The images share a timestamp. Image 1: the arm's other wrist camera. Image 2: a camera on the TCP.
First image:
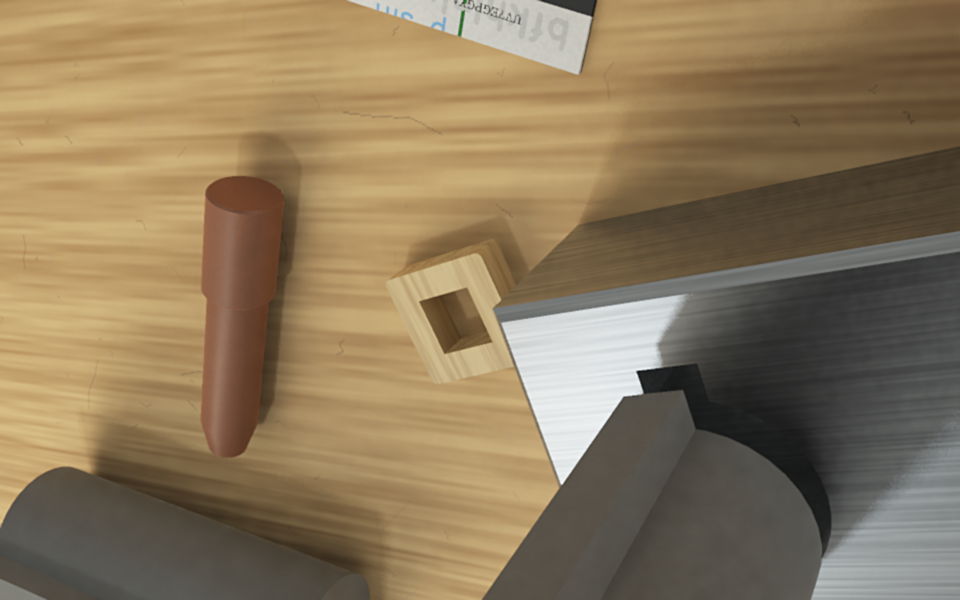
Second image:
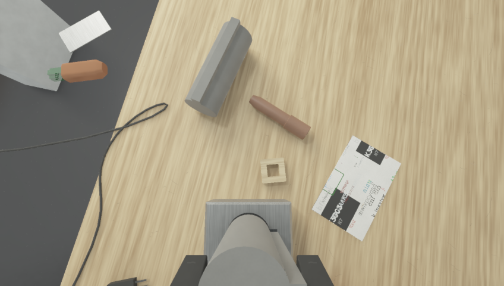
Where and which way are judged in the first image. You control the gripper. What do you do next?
It's lined up and straight, so push it straight in.
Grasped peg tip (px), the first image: [698, 530]
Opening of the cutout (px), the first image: [710, 502]
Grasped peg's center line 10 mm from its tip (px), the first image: [677, 575]
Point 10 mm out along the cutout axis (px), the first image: [690, 543]
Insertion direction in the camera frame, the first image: [0.45, -0.42, 0.79]
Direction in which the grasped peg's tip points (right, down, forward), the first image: [0.45, -0.42, 0.79]
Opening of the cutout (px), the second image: [248, 235]
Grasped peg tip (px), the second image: [248, 237]
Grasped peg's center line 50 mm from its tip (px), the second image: [246, 260]
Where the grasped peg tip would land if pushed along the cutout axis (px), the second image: [248, 235]
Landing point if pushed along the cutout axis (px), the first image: [712, 502]
